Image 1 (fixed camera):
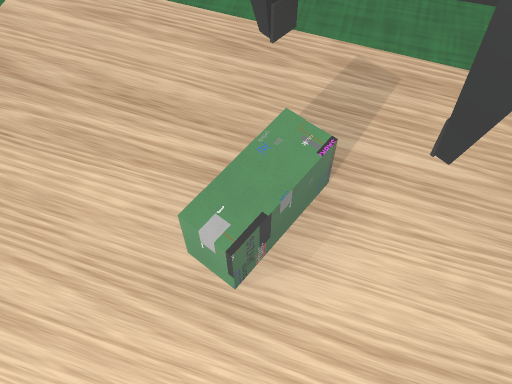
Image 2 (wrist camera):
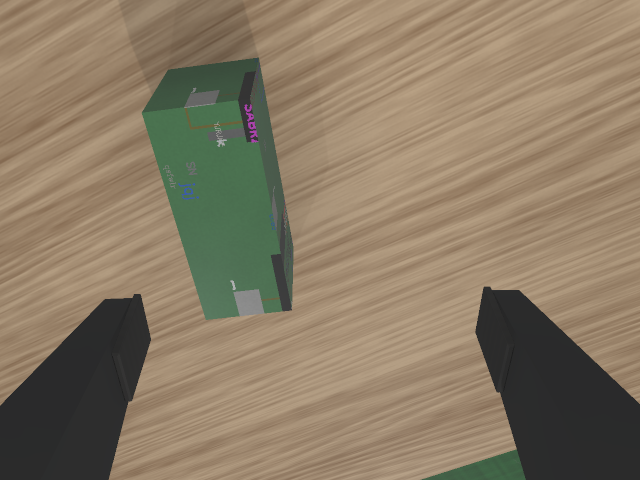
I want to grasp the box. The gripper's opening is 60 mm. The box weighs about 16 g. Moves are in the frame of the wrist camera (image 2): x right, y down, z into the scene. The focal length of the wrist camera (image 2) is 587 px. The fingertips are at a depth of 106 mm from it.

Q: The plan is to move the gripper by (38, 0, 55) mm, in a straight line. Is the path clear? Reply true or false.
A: true
